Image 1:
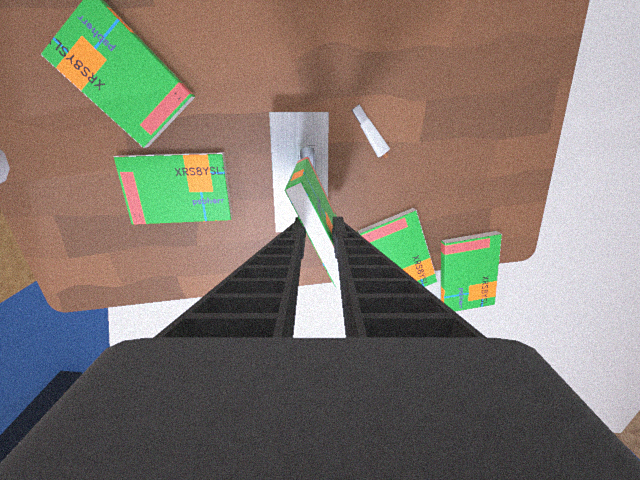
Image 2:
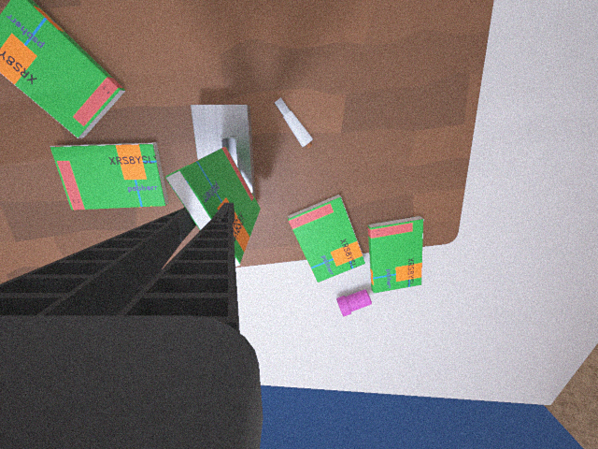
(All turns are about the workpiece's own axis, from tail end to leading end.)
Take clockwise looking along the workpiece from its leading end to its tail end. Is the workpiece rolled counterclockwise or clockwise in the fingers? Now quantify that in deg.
Clockwise, 25 degrees
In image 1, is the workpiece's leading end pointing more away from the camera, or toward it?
Away
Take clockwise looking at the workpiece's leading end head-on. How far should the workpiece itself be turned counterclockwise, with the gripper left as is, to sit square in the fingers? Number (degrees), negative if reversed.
25
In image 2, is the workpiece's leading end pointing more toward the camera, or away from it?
Away
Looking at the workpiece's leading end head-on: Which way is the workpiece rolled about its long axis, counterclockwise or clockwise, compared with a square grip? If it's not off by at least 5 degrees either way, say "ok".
Clockwise
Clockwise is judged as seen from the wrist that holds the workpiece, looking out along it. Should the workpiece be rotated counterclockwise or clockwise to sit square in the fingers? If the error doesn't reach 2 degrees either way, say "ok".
Clockwise
